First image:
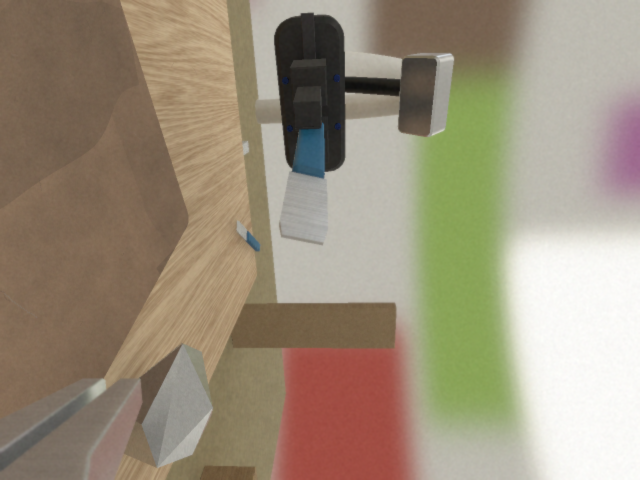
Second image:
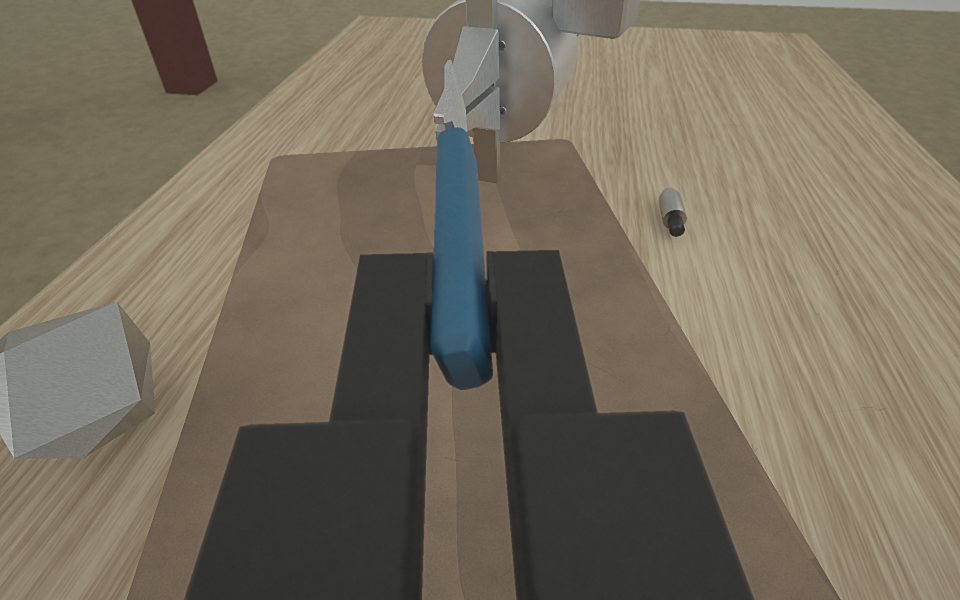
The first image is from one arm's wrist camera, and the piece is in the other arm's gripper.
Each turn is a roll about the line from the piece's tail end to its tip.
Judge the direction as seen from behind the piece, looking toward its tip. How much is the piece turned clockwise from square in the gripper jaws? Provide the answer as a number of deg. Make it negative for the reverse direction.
-15.7

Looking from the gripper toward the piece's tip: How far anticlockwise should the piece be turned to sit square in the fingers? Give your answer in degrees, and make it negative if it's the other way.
-15.7
